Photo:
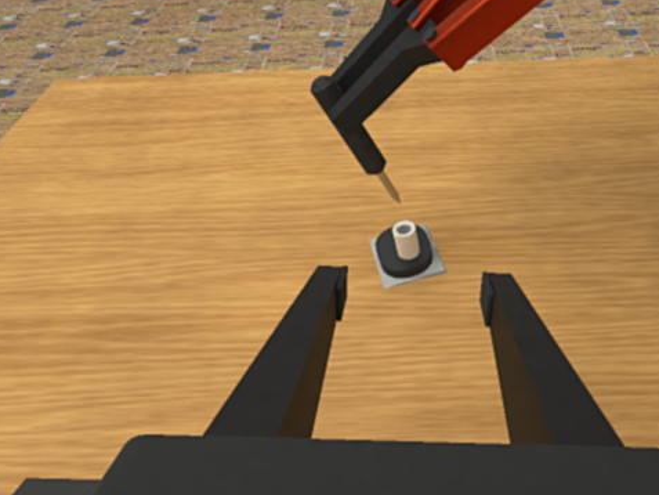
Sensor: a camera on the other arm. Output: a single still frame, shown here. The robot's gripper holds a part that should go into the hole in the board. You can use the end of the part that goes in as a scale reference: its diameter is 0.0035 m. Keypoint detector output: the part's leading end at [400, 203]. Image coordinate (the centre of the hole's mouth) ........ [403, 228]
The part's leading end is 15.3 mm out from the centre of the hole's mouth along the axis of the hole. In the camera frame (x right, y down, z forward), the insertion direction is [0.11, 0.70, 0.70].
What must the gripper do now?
Swing the part's rear end 18 degrees right and 5 degrees to the near side, pivoting on its leading end. Then slide it straight in.
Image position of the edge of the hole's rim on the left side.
[396, 230]
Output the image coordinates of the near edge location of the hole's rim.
[404, 233]
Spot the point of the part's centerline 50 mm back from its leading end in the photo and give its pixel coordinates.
[340, 112]
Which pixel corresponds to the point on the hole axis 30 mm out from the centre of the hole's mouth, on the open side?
[392, 177]
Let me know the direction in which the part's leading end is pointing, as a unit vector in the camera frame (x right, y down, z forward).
[0.42, 0.66, 0.62]
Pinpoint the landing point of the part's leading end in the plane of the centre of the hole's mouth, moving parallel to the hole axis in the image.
[405, 228]
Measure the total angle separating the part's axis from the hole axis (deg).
18 degrees
